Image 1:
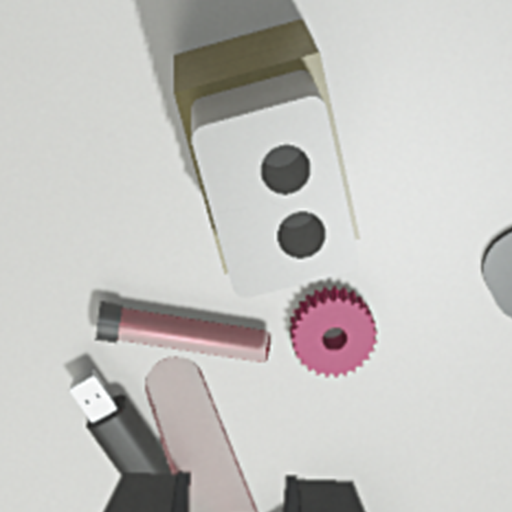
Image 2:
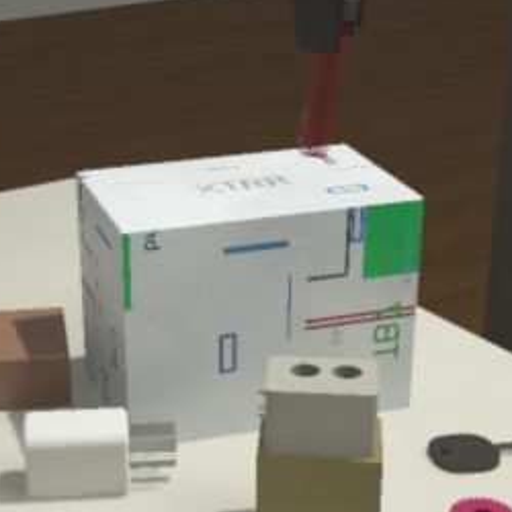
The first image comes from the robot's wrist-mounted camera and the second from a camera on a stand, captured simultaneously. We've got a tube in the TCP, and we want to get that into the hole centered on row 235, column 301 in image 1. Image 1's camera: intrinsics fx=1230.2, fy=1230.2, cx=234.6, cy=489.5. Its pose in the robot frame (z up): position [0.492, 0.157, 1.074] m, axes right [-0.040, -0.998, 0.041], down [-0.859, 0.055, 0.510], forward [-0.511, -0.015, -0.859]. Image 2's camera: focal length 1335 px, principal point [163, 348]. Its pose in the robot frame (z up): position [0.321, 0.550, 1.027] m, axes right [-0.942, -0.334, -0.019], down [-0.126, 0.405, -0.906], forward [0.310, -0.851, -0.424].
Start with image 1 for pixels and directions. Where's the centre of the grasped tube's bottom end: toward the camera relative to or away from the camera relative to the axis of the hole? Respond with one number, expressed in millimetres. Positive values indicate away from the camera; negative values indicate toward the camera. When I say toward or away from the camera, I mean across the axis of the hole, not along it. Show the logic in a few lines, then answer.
Image 1: leading end at [173, 380], hole at [301, 235]
Image 2: leading end at [312, 155], hole at [347, 371]
Let g be the gap along the axis, d the offset away from image 1's camera, and s the offset to the right in image 1
s ≈ -25.8 mm
In image 1 it looks 15.3 mm out along the axis: 0.34 g + 0.93 d + 0.13 s = 15.3
In image 2 it looks 65.9 mm out along the axis: 0.9 g - 0.05 d + 0.44 s = 65.9
Solving: g = 85.2 mm, d = -11.1 mm
=> -11.1
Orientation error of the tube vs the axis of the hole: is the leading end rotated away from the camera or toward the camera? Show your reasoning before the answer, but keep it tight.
Leading end at [173, 380]
30 mm back along its center line: [215, 497]
If it were straight, that would be at [172, 481]
The difference has a component of 24.1 px away from the camera
At about 6.66 px/mm, that's 24.1 / 6.66 = 3.6 mm
Its tail end leans asin(3.6 / 30) = 7° that way, so its leading end points toward the camera
=> Toward
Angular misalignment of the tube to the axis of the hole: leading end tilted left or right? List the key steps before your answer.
Leading end at [173, 380]
30 mm back along its center line: [215, 497]
If it were straight, that would be at [172, 481]
The difference has a component of 39.4 px right
At about 7.71 px/mm, that's 39.4 / 7.71 = 5.1 mm
Its tail end leans asin(5.1 / 30) = 10° that way, so its leading end points left
=> Left
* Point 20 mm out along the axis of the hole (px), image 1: [310, 268]
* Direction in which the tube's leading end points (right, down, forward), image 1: [-0.22, -0.58, 0.78]
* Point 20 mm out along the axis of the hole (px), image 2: [349, 319]
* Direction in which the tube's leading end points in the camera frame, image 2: [-0.14, 0.95, 0.29]
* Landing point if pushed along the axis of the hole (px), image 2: [305, 402]
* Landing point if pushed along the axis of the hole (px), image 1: [174, 203]
